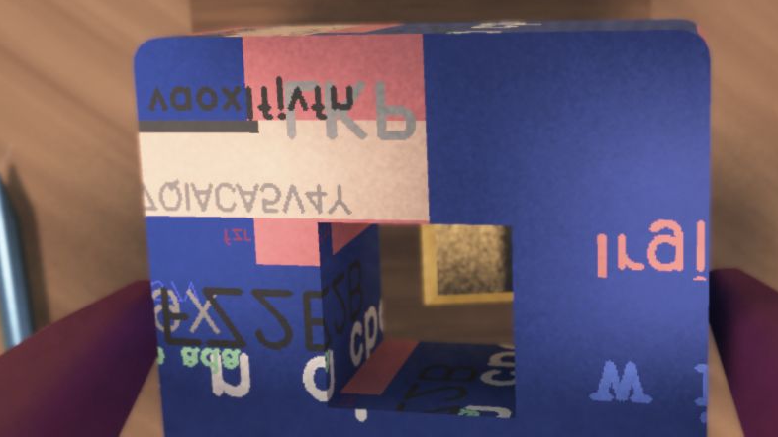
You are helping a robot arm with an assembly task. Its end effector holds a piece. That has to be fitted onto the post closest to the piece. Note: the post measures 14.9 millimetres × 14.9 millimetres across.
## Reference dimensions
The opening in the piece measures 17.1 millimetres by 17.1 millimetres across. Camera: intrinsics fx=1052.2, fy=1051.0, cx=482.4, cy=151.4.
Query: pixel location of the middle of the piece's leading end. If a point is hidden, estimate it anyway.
(459, 263)
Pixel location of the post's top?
(489, 242)
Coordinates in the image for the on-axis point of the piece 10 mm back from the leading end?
(437, 292)
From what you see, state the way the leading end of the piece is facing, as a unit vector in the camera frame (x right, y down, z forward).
[0.19, -0.17, 0.97]
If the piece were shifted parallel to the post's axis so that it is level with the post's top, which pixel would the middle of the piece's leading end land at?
(457, 243)
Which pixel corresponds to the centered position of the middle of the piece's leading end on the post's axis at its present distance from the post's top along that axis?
(493, 262)
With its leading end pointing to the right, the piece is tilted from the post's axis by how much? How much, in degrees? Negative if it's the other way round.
14
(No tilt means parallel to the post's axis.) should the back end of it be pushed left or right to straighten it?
right
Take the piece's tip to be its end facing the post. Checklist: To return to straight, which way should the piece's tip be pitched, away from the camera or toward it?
The tip should be pitched 3° toward the camera.
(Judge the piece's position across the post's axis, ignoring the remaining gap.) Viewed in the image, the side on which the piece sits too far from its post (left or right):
Left
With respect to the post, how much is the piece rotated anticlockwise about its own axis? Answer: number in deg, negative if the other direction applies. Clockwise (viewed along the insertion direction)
0
